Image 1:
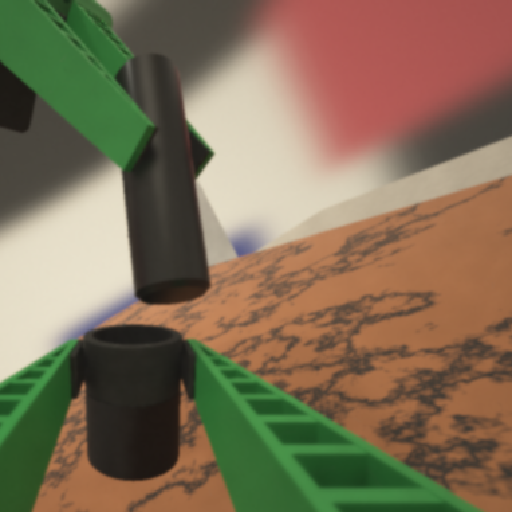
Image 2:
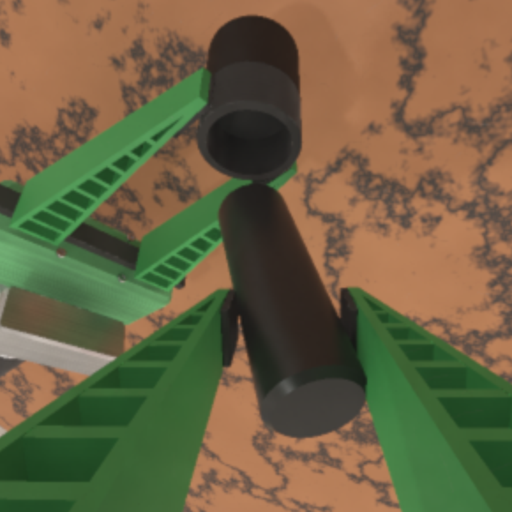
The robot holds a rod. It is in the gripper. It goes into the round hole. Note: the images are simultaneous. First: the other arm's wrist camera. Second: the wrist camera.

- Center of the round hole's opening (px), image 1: (132, 333)
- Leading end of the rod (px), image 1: (173, 296)
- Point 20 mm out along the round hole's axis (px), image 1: (132, 282)
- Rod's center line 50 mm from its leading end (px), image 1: (156, 167)
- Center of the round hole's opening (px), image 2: (249, 145)
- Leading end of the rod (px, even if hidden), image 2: (251, 212)
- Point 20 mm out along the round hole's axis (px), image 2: (247, 187)
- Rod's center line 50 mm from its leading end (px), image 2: (281, 300)
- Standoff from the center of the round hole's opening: 16.0 mm
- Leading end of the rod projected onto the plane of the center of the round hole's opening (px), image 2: (253, 180)
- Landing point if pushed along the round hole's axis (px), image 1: (172, 342)
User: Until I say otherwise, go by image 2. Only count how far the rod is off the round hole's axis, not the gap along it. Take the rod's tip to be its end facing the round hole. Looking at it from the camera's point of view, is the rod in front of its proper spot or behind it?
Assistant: behind
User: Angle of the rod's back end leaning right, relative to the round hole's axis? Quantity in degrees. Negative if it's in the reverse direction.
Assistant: 11
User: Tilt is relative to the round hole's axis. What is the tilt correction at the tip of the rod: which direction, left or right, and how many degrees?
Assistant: Right, 11°
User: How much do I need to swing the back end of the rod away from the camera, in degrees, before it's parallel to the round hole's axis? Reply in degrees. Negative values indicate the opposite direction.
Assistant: 21
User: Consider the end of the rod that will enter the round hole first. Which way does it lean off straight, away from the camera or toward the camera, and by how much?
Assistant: Away from the camera, 21°
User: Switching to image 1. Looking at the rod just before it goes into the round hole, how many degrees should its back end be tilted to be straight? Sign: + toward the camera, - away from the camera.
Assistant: +23°
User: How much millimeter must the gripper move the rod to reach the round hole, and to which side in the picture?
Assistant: 14.6 mm to the left
